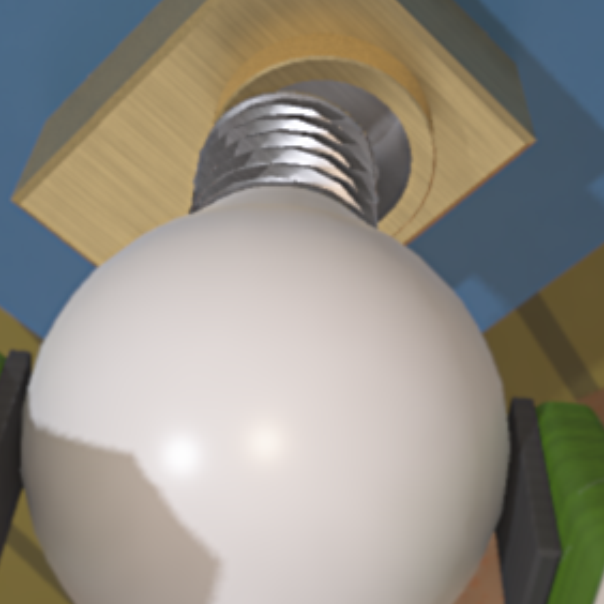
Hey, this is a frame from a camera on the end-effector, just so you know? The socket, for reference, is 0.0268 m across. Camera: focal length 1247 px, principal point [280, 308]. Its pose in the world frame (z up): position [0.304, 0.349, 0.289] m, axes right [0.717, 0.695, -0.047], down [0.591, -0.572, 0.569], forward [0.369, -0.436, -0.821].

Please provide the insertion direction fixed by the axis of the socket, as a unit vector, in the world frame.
[0.00, 0.00, -1.00]

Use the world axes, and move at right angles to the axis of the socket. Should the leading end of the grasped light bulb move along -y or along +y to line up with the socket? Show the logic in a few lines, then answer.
Move right ≈ 4.8 mm, along [0.75, 0.66, 0.00]
Move to the far side ≈ 2.3 mm, along [0.66, -0.75, 0.00]
y: 4.8 × 0.66 + 2.3 × -0.75 = 1.4 mm
Answer: +y

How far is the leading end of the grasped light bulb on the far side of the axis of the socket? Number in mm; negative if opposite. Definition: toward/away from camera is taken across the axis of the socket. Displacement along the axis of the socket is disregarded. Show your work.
Leading end at [287, 166], socket at [321, 163]
Gap along the axis ≈ 6.0 mm
Pushed straight in, it lands at [289, 147]
Its miss has a component of 14.1 px to the near side
Scale that way ≈ 6.03 px/mm
Offset = 14.1 / 6.03 = 2.3 mm
Answer: -2.3

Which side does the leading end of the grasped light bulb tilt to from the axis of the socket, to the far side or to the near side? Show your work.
Leading end at [287, 166]
50 mm back along its center line: [268, 399]
If it were straight, that would be at [268, 382]
The difference has a component of 17.3 px to the far side
At about 7.06 px/mm, that's 17.3 / 7.06 = 2.5 mm
Its rear end leans asin(2.5 / 50) = 3° that way, so its leading end points to the near side
Answer: Near side

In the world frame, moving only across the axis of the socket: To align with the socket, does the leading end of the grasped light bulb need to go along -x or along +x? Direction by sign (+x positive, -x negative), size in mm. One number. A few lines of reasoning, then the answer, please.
Move right ≈ 4.8 mm, along [0.75, 0.66, 0.00]
Move to the far side ≈ 2.3 mm, along [0.66, -0.75, 0.00]
x: 4.8 × 0.75 + 2.3 × 0.66 = 5.1 mm
Answer: 5.1
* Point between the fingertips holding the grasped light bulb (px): [267, 421]
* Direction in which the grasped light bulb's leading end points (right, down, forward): [0.05, -0.61, 0.79]
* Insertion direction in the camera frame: [0.05, -0.57, 0.82]
